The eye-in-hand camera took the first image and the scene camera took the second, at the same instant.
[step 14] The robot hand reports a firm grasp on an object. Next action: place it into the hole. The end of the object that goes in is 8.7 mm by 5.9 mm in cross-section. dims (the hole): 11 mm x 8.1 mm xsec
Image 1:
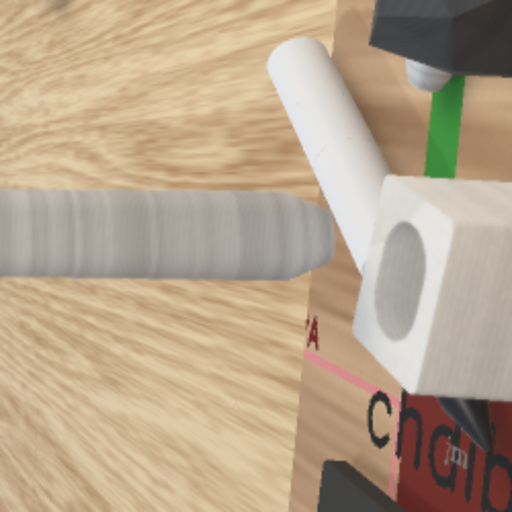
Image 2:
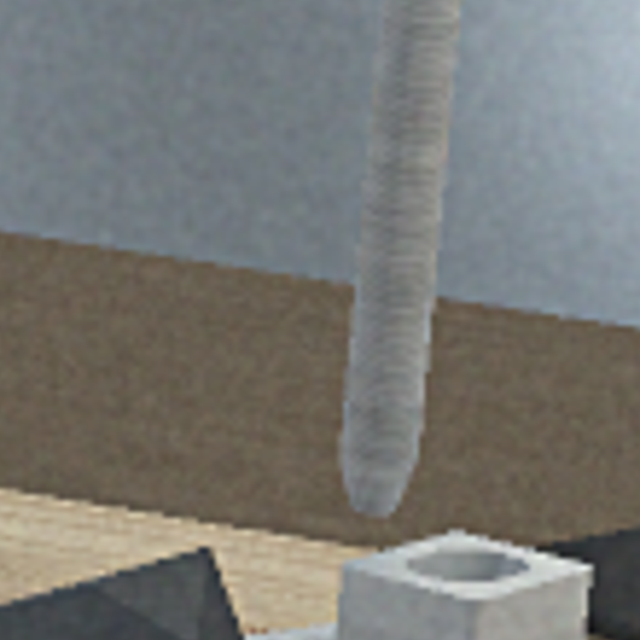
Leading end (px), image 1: (326, 236)
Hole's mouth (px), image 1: (399, 281)
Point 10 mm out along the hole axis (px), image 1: (283, 273)
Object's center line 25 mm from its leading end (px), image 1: (62, 233)
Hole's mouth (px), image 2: (467, 565)
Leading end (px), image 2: (374, 504)
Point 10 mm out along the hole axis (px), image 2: (480, 441)
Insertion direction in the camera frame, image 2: [-0.11, 0.98, 0.14]
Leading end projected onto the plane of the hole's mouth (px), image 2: (371, 538)
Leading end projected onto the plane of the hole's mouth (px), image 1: (355, 238)

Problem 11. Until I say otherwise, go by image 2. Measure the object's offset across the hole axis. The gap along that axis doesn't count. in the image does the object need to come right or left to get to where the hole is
right

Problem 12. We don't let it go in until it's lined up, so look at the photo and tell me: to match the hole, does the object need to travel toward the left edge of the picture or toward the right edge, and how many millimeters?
Toward the right edge, 7.7 mm

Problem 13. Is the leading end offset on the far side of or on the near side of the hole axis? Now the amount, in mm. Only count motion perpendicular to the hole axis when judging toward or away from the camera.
Far side, 5.8 mm

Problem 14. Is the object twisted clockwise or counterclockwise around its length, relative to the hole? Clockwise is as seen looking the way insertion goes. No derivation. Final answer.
Counterclockwise

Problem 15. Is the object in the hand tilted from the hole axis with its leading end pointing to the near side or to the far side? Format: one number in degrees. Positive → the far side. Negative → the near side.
3

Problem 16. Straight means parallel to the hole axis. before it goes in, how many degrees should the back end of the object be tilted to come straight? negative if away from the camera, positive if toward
-3°

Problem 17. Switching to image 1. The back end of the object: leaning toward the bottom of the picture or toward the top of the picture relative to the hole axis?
Down

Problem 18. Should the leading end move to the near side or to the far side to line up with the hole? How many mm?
Near side, 8.9 mm

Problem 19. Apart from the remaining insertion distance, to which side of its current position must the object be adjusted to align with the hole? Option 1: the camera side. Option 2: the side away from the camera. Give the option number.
1
